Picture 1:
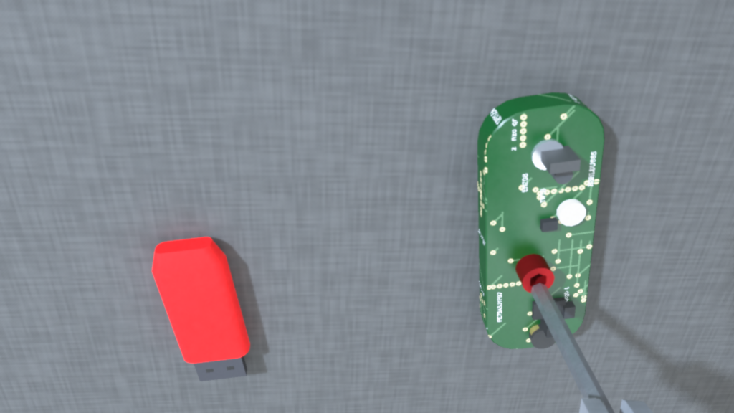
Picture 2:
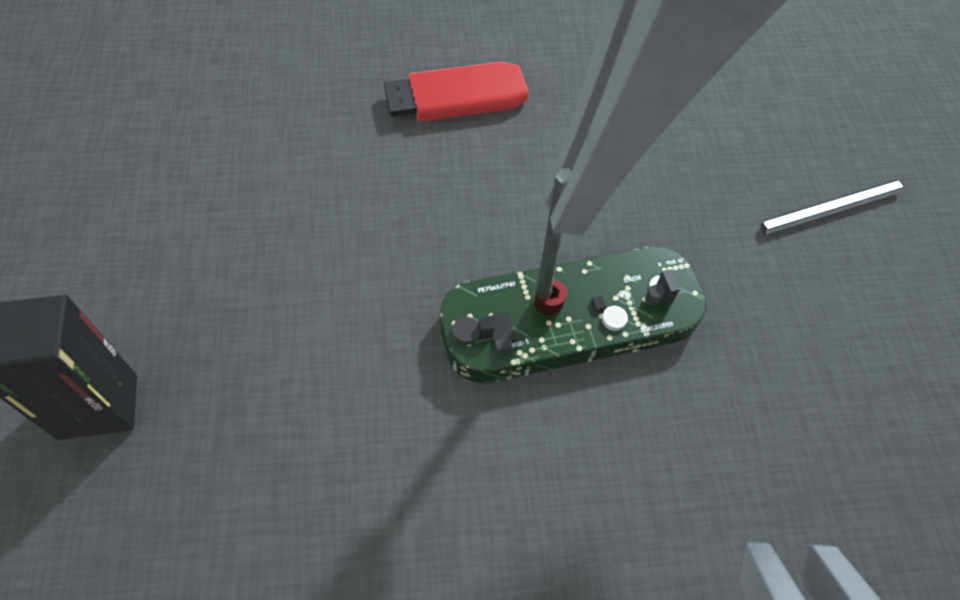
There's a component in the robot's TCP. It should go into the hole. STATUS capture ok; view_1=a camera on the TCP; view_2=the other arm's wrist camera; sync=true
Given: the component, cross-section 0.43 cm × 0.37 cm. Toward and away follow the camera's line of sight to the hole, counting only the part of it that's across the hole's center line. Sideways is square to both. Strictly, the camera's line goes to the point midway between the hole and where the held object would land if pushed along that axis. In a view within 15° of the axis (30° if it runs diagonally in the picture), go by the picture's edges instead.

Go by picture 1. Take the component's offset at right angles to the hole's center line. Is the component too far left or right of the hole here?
left

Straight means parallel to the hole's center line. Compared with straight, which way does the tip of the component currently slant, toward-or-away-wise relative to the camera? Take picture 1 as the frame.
Toward the camera

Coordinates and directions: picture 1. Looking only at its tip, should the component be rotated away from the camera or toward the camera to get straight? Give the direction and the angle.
Away from the camera, 3°

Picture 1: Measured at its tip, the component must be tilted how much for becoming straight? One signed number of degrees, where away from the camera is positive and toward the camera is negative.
+3°

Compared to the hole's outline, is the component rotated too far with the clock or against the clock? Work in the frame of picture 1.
with

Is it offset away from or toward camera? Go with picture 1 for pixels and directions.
Away
